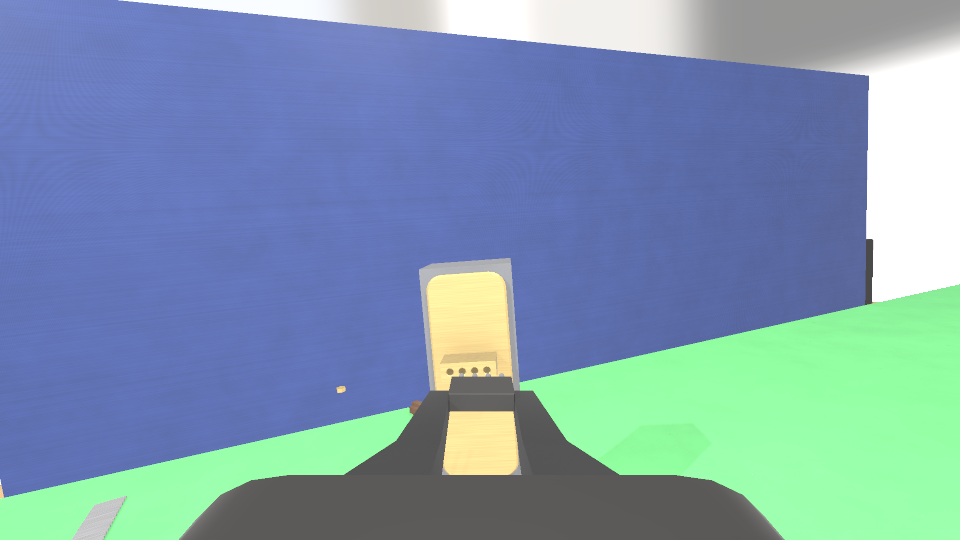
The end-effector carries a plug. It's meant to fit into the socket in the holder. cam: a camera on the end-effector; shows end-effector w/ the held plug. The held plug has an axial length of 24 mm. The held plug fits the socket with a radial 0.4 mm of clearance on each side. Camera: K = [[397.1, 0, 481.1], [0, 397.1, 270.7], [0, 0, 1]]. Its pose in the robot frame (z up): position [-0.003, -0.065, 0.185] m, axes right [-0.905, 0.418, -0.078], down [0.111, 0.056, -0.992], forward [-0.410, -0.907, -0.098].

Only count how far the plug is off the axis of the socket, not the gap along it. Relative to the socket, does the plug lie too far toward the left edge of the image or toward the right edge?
It lies too far toward the right edge.
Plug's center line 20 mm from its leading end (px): (481, 397)
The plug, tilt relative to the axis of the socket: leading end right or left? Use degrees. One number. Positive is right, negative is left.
-3.5
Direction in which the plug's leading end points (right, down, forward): [0.00, -0.11, 0.99]
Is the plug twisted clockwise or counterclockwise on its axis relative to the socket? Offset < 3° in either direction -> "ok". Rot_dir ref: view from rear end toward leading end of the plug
Clockwise
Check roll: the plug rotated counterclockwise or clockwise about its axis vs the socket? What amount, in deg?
Clockwise, 4.5°
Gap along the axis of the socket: 10.7 mm
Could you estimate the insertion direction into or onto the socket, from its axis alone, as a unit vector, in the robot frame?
[-0.47, -0.88, 0.00]
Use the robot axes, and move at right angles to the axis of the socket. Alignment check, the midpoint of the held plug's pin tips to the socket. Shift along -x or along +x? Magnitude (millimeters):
+x, 5.5 mm
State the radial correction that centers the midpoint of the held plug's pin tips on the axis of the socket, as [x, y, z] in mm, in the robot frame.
[5.5, -3.0, -1.9]
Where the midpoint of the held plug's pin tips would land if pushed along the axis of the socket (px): (483, 366)
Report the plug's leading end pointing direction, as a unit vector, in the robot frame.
[-0.42, -0.91, 0.01]
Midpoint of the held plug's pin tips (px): (481, 375)
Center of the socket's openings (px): (468, 371)
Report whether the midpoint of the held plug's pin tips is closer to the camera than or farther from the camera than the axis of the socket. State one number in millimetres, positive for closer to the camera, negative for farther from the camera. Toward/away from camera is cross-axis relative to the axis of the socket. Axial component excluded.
3.6
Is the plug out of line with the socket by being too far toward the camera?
Yes
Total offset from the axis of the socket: 6.5 mm
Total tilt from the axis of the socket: 3.6°
